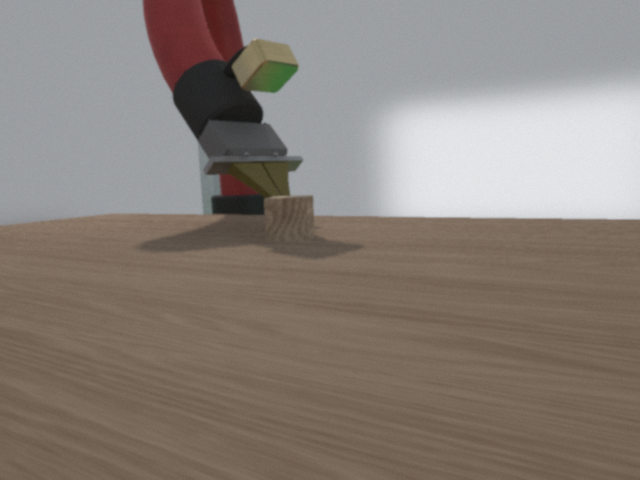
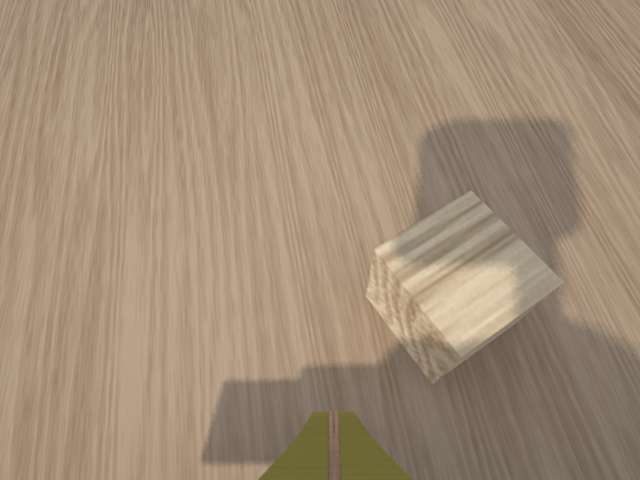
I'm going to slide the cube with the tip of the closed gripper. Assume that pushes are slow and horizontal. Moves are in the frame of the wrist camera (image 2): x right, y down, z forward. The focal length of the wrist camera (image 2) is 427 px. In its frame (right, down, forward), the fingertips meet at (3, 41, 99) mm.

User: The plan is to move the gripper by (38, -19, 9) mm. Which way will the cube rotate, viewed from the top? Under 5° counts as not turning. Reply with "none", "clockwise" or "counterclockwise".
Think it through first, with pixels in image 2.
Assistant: The push goes from (333, 418) to (481, 329).
In image 2, it goes mostly right.
The center of mass is at (450, 290).
The push's line passes below the center of mass.
Pushing right, below the center of mass, turns it counterclockwise.
Answer: counterclockwise
